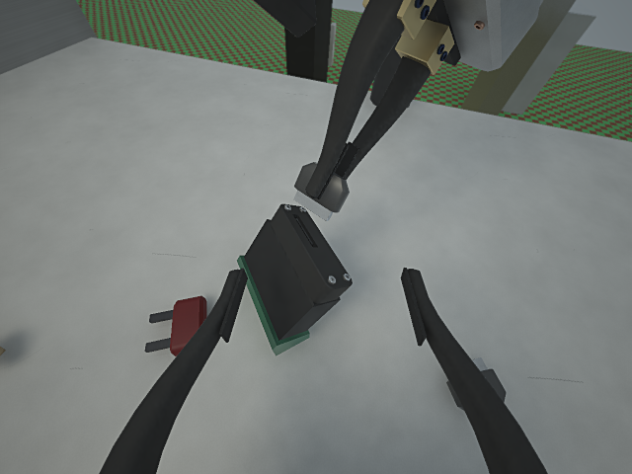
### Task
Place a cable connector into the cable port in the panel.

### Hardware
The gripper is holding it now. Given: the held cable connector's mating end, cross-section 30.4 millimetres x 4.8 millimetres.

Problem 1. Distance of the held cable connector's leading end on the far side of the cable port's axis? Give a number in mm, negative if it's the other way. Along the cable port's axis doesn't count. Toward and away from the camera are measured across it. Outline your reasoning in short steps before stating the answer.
Leading end at [310, 209], cable port at [304, 230]
Gap along the axis ≈ 7.5 mm
Pushed straight in, it lands at [305, 217]
Its miss has a component of 10.6 px further from the camera
Scale that way ≈ 0.71 px/mm
Offset = 10.6 / 0.71 = 14.9 mm
=> 14.9
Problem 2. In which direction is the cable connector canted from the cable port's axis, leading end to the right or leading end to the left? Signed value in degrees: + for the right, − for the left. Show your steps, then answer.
Leading end at [310, 209]
10 mm back along its center line: [316, 197]
If it were straight, that would be at [318, 199]
The difference has a component of 2.4 px to the left
At about 1.44 px/mm, that's 2.4 / 1.44 = 1.7 mm
Its back end leans asin(1.7 / 10) = 10° that way, so its leading end points to the right
=> 10
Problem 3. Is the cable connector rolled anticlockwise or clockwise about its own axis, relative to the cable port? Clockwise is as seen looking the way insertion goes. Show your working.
Across its leading end, its midline runs from [294, 199] to [327, 221]
Matched to the cable port, that would run from [299, 199] to [323, 221]
So it's rolled about 20° anticlockwise
=> Anticlockwise
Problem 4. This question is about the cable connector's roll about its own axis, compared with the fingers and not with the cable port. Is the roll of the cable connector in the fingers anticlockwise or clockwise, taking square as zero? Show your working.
Across its leading end, its midline runs from [294, 199] to [327, 221]
Square in the fingers, that would run from [297, 199] to [325, 221]
So it's rolled about 10° anticlockwise
=> Anticlockwise
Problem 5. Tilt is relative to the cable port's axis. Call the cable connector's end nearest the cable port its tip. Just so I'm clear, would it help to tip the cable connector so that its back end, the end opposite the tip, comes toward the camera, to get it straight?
Yes
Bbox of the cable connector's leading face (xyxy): [293, 198, 329, 221]
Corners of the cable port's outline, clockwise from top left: [292, 214], [298, 214], [318, 247], [312, 247]
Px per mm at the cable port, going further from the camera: 0.8
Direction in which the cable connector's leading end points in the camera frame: [-0.42, 0.81, 0.40]
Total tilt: 12°
